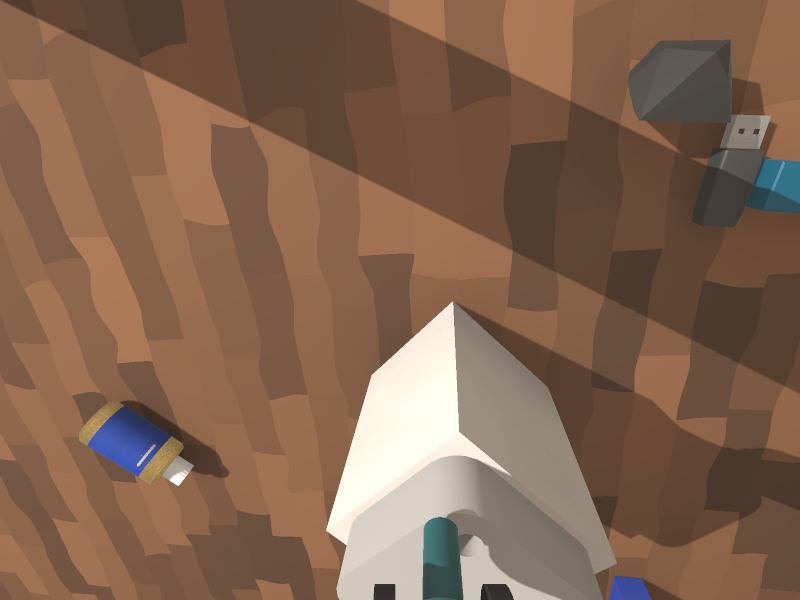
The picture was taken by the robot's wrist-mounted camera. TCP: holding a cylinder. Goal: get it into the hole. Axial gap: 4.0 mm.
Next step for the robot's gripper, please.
Tilt the cylinder's tail end 2° left and 7° to the far side, pivoting on its leading end. Shift the cylinder 6.6 mm right and 11.0 mm to the far side. Then push it straight in.
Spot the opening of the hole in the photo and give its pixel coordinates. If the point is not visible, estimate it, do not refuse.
[467, 545]
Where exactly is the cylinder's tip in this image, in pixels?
[440, 528]
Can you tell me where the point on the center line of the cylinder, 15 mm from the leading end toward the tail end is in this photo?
[442, 586]
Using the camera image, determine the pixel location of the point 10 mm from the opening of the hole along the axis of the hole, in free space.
[469, 584]
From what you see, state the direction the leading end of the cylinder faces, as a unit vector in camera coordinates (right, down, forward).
[0.09, -0.28, 0.96]
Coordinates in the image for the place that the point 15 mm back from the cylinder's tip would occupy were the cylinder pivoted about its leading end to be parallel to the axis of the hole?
[440, 592]
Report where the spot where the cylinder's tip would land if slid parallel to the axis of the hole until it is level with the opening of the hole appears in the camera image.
[440, 514]
